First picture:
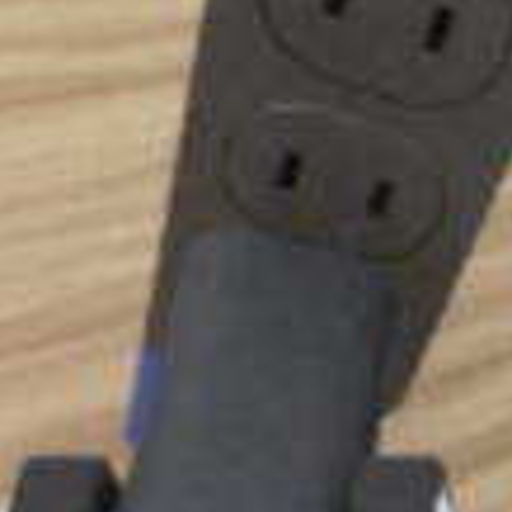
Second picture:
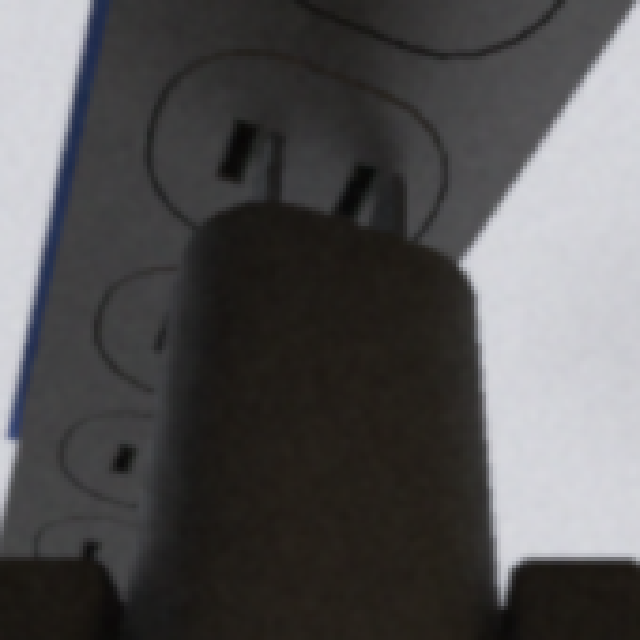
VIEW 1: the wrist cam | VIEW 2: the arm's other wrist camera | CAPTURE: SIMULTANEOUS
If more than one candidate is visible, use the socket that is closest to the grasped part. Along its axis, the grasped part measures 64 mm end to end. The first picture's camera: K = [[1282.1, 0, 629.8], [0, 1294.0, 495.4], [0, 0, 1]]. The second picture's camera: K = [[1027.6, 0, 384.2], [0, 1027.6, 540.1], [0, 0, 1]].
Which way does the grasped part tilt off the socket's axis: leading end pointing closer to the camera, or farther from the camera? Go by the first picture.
Closer

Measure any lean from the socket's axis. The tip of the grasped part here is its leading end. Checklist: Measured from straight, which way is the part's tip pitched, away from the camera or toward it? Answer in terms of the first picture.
The tip is pitched 2° toward the camera.

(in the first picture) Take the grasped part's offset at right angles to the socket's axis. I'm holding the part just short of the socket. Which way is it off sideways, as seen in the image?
Left.

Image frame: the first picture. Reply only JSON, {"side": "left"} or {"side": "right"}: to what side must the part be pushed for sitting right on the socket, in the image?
{"side": "right"}

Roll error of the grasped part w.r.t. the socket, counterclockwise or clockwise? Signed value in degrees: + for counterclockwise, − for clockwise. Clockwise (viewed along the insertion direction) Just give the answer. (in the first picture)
1

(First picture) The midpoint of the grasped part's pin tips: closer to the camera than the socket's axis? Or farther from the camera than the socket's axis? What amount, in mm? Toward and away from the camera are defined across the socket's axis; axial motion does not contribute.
1.6 mm farther
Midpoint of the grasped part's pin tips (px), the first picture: (311, 194)
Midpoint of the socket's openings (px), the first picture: (335, 187)
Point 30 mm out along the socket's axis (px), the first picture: (304, 348)
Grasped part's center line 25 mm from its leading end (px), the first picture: (283, 332)
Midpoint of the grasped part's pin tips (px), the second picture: (329, 176)
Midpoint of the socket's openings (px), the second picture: (298, 173)
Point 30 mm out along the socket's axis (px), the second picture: (281, 405)
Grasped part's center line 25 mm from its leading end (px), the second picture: (322, 359)
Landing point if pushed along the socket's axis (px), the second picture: (329, 169)
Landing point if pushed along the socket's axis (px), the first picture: (312, 190)

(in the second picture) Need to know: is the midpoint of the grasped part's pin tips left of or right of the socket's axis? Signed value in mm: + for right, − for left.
3.1

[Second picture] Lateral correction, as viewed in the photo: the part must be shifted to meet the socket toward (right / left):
Left
